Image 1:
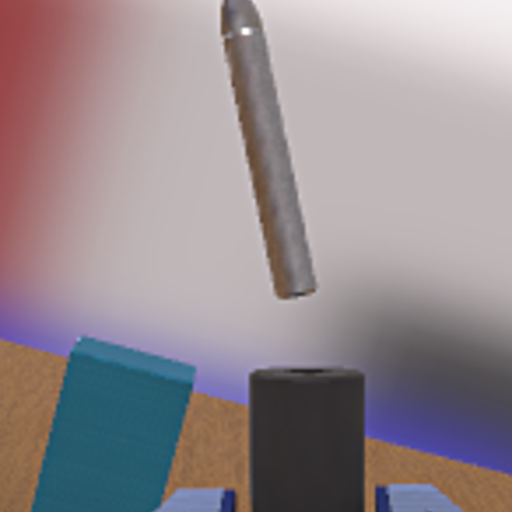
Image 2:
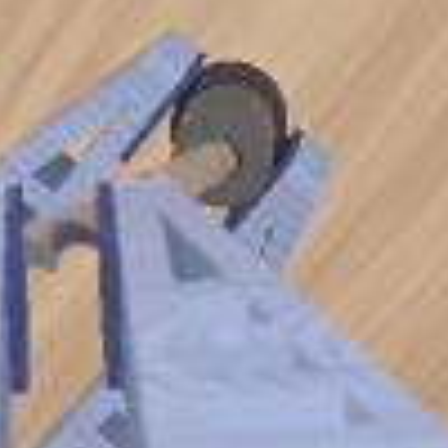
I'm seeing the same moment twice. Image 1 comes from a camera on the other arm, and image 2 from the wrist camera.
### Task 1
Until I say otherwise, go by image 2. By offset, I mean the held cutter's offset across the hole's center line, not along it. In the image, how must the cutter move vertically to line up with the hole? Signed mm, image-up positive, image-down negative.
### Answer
-2 mm

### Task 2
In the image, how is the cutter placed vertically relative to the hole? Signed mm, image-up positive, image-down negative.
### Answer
+2 mm

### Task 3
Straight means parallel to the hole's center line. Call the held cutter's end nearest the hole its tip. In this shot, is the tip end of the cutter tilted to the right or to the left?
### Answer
It's tilted to the right.

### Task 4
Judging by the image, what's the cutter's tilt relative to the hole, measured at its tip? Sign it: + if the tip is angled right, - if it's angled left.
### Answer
11°

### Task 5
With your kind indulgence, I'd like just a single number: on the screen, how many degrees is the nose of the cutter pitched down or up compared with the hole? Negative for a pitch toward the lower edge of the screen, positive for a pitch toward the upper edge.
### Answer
-6°

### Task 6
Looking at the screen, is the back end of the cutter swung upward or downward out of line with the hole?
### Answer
upward
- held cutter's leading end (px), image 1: (297, 296)
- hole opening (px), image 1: (307, 371)
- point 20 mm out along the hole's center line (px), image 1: (308, 184)
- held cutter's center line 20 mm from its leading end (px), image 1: (259, 114)
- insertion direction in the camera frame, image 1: [-0.01, 0.99, 0.10]
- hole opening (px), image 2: (221, 160)
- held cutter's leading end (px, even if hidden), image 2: (218, 160)
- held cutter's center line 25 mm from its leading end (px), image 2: (161, 188)
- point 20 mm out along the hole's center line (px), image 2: (212, 201)
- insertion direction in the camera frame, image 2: [0.10, -0.18, 0.98]
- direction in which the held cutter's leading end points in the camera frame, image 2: [0.28, -0.08, 0.96]
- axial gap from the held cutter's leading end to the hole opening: 8 mm
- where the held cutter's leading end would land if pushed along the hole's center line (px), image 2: (221, 145)
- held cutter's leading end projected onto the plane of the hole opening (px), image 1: (297, 370)

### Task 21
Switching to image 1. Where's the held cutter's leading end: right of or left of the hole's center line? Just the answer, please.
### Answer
left

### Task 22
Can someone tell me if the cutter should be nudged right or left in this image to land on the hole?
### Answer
It should be nudged right.
